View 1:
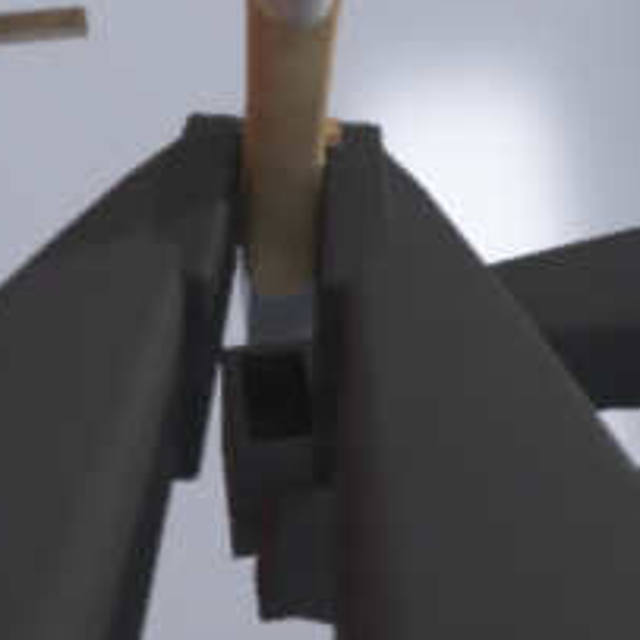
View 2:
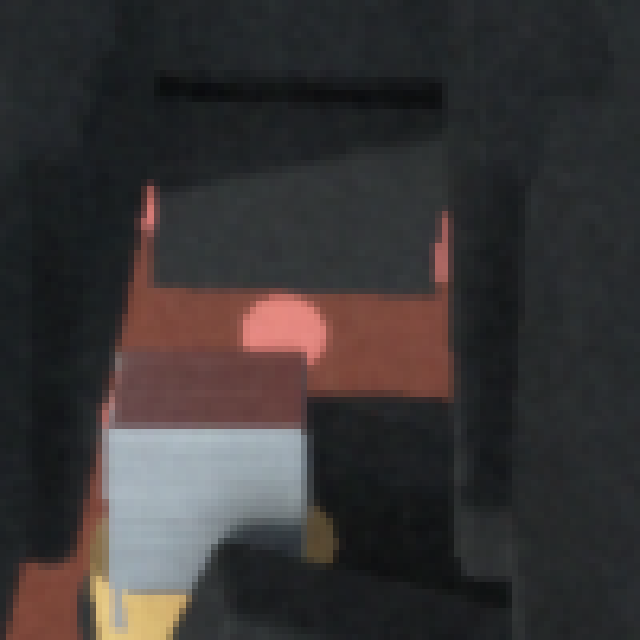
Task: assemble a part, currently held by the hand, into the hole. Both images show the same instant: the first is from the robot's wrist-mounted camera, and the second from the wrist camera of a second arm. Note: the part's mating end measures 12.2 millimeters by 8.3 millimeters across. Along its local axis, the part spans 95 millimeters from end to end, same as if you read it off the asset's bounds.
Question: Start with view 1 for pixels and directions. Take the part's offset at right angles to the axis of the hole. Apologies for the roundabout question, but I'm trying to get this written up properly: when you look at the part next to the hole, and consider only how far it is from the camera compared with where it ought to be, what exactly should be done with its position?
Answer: Move it closer to the camera
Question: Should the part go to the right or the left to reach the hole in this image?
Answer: The right
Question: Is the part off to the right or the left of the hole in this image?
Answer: The left
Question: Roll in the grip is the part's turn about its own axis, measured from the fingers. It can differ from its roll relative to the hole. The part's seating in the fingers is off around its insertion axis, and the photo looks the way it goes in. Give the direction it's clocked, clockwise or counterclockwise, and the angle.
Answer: counterclockwise, 11°
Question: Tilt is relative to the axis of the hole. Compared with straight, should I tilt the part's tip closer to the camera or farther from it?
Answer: Closer to the camera.
